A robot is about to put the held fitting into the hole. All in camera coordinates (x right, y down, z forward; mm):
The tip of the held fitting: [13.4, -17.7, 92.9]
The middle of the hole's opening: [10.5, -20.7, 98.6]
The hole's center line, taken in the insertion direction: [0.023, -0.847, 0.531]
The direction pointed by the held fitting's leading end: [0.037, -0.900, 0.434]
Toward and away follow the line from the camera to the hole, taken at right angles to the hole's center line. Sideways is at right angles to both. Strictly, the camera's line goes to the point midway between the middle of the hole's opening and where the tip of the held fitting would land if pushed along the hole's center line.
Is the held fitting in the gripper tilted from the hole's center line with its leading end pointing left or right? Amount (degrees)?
right, 2 degrees
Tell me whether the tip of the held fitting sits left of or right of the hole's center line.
right
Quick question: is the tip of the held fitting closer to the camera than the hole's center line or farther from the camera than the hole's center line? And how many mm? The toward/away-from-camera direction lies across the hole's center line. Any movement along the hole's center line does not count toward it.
closer, 3 mm
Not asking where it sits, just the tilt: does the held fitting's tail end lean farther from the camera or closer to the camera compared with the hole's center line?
farther
